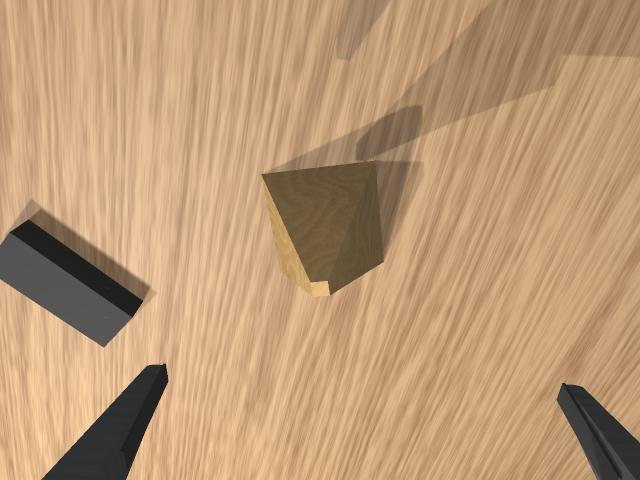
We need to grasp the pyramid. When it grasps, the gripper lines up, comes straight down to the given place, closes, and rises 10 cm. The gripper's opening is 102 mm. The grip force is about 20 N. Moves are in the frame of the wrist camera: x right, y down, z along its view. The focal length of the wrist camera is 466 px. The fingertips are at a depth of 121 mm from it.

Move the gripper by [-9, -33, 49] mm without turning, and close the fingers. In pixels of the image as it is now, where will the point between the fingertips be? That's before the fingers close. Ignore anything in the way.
[324, 250]

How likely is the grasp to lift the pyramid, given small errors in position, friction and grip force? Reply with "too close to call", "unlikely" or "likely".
likely

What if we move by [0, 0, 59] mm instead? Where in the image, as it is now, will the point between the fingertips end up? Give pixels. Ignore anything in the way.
[347, 335]

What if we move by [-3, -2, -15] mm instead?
[354, 394]
